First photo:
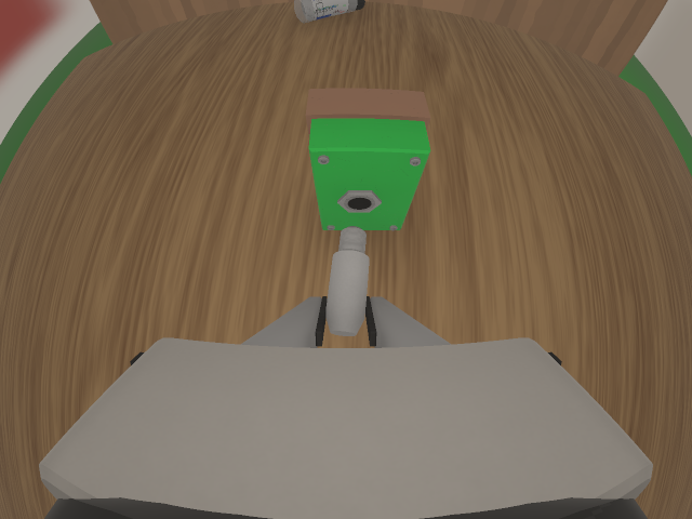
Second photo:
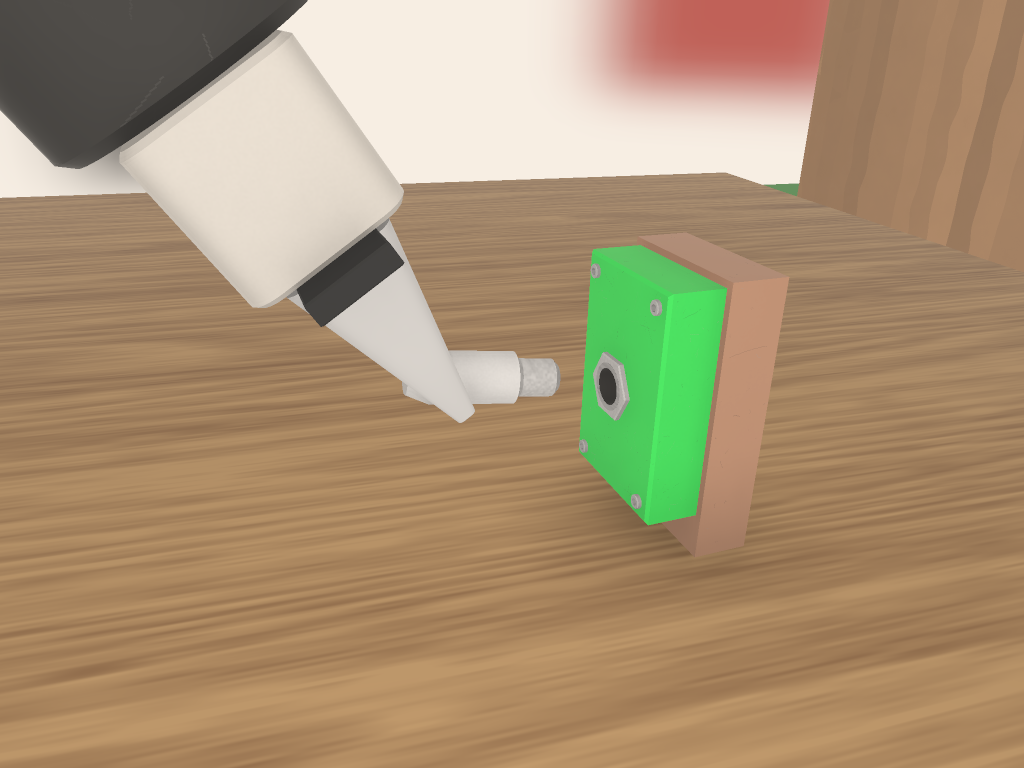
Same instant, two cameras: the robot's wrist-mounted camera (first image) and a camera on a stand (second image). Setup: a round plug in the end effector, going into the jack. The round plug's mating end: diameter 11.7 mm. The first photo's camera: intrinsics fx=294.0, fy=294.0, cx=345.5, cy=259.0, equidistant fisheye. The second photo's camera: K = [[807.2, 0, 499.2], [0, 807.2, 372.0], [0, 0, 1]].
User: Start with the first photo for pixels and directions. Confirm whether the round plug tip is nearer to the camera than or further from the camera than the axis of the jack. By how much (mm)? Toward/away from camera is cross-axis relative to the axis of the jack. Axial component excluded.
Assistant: nearer, 4 mm
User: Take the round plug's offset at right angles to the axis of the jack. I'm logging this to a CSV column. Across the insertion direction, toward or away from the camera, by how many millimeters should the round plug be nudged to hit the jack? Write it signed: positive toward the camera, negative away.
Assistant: -4
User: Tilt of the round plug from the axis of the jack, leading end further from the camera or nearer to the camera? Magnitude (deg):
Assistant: further, 5.8°
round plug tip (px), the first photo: (353, 230)
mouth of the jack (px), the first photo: (359, 203)
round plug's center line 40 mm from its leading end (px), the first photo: (344, 317)
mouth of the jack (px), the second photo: (607, 386)
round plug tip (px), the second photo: (555, 377)
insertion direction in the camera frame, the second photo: [0.94, -0.13, 0.33]
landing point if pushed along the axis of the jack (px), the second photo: (604, 370)
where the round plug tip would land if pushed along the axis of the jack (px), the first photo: (353, 199)
